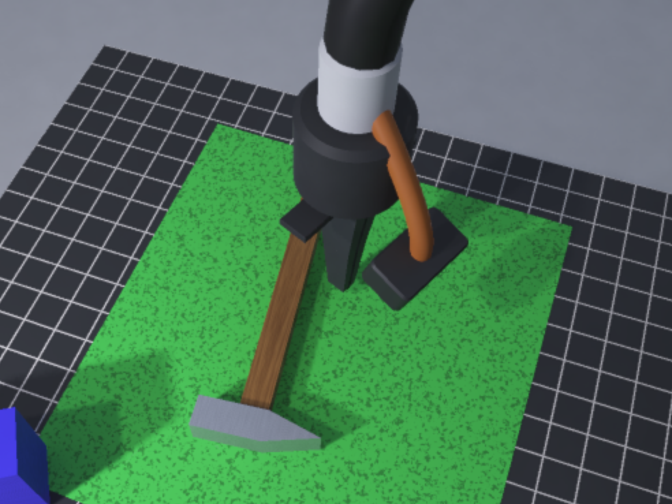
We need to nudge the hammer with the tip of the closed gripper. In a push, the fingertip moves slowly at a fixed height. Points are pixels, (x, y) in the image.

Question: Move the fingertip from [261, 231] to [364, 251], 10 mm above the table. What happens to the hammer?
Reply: It slides, and turns clockwise by about 25° (seen from above).
